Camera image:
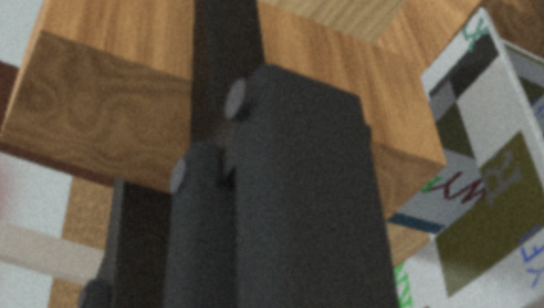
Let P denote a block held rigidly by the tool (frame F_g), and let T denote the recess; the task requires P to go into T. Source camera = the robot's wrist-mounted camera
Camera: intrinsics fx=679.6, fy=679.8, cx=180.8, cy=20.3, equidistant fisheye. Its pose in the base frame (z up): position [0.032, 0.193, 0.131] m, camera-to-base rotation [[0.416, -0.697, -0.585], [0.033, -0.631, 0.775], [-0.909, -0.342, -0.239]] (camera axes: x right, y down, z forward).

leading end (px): (389, 152)
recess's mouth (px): (420, 177)
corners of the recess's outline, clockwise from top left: (449, 80), (486, 194), (388, 273), (368, 163)
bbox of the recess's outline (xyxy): [368, 80, 486, 273]
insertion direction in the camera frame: [0.91, 0.34, 0.24]
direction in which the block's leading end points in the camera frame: [0.91, 0.33, 0.23]
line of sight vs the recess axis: 52.7°
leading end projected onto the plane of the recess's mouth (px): (413, 160)
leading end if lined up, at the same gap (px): (396, 169)
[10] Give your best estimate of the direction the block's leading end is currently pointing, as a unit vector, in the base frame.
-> [0.01, 0.00, -1.00]
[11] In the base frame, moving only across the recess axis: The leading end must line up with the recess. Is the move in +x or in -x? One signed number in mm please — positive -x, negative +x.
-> -0.8
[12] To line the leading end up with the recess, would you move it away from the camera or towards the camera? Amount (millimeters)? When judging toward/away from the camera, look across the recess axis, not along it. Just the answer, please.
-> towards, 4.3 mm
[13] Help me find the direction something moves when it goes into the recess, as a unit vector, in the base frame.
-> [0.00, 0.00, -1.00]
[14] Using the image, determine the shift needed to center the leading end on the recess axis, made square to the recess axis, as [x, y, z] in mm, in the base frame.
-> [0.8, -5.1, 0.0]
